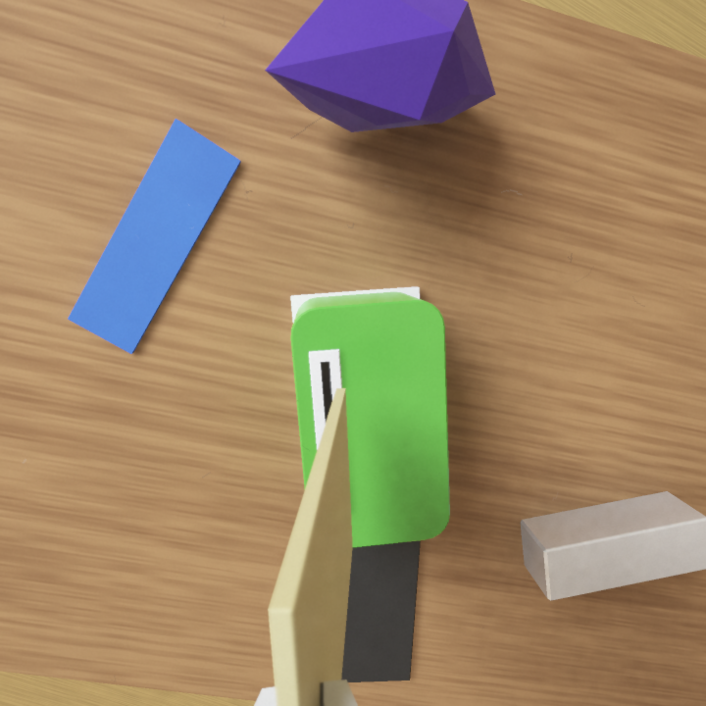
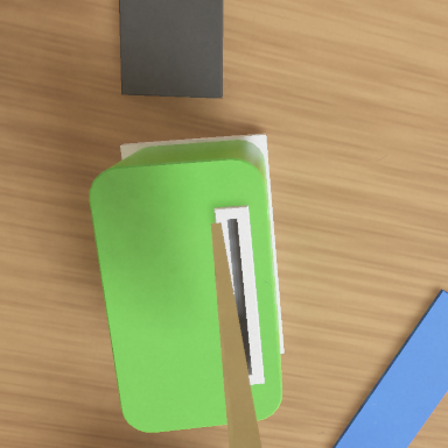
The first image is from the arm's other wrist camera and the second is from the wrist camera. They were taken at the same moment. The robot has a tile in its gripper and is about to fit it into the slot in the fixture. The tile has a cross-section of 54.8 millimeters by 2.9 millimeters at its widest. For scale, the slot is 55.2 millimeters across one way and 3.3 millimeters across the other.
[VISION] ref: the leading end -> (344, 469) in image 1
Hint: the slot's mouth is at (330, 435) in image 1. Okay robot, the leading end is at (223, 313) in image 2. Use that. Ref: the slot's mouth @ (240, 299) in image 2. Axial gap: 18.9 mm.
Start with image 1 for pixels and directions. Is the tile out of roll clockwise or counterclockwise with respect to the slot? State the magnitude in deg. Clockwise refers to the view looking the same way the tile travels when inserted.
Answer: clockwise, 1 deg
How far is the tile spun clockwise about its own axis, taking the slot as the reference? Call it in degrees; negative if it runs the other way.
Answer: 1
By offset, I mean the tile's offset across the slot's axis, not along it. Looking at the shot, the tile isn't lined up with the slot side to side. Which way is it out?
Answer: Right
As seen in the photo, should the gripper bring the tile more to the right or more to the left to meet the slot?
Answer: It should bring it more to the left.
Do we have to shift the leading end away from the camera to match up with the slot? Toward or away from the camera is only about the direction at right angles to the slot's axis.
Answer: no
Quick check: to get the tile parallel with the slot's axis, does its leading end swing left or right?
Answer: left
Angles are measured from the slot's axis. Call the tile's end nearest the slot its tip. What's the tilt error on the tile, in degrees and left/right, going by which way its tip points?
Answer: 8° right
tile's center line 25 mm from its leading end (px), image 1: (338, 509)
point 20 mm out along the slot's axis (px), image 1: (333, 458)
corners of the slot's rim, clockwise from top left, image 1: (320, 361), (329, 361), (340, 505), (331, 506)
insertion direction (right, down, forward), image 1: [-0.08, -0.19, 0.98]
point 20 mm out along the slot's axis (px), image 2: (236, 328)
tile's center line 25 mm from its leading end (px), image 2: (228, 357)
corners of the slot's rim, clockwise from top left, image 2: (226, 219), (237, 218), (252, 375), (242, 376)
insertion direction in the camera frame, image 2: [-0.08, -0.19, 0.98]
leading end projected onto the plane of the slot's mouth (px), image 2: (227, 287)
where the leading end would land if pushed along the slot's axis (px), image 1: (341, 447)
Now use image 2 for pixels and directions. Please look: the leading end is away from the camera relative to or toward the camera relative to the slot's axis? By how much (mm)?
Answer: toward, 3.7 mm
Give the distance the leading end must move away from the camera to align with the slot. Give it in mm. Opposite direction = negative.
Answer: 3.7
